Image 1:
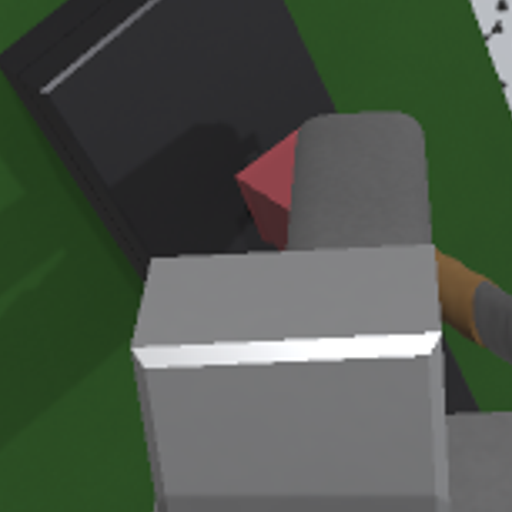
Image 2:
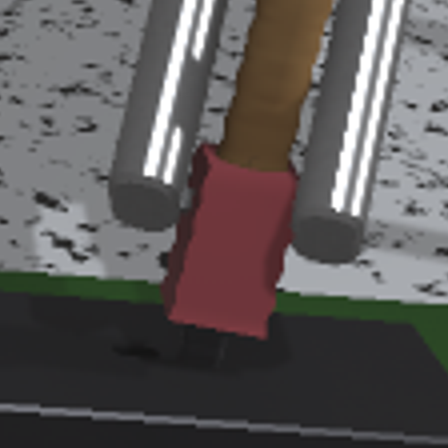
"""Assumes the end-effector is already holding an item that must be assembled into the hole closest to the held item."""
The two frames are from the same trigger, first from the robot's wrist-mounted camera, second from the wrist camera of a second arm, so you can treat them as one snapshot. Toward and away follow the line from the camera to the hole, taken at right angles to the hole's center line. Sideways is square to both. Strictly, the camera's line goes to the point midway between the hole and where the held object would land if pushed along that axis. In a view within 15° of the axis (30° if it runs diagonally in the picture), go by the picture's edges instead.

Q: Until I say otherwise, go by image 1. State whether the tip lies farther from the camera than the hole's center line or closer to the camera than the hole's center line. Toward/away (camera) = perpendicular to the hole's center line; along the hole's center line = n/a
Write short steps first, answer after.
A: Image 1: tip at [254, 167], hole at [258, 211]
Image 2: tip at [198, 362], hole at [136, 351]
Let g be the gap along the axis, d the offset away from image 1's camera, and s the offset downward in image 1
s ≈ -3.8 mm
In image 1 it looks -2.9 mm out along the axis: 0.72 g + 0.69 d + 0.01 s = -2.9
In image 2 it looks 0.1 mm out along the axis: 0.92 g - 0.23 d + 0.33 s = 0.1
Solving: g = 0.3 mm, d = -4.5 mm
Answer: closer

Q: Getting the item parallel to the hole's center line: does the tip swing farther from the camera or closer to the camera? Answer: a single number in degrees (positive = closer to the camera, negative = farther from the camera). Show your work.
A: Tip at [254, 167]
30 mm back along its center line: [434, 281]
If it were straight, that would be at [448, 289]
The difference has a component of 15.9 px closer to the camera
At about 6.39 px/mm, that's 15.9 / 6.39 = 2.5 mm
Its tail end leans asin(2.5 / 30) = 5° that way, so its tip points farther from the camera
Answer: 5

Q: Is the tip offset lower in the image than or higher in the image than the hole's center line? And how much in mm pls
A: higher, 3.8 mm

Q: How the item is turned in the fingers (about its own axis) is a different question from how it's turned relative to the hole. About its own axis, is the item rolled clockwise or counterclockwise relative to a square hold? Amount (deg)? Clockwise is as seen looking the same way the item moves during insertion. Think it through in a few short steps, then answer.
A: Across its tip, its midline runs from [248, 172] to [261, 162]
Square in the fingers, that would run from [247, 170] to [261, 164]
So it's rolled about 13° counterclockwise
Answer: counterclockwise, 13°
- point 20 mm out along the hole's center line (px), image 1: [378, 291]
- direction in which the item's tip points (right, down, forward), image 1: [-0.61, -0.21, 0.76]
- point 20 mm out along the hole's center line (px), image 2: [171, 155]
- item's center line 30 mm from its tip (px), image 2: [278, 60]
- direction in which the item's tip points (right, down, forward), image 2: [-0.16, 0.92, 0.35]
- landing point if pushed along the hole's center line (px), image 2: [197, 364]
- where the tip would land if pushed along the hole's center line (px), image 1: [253, 166]
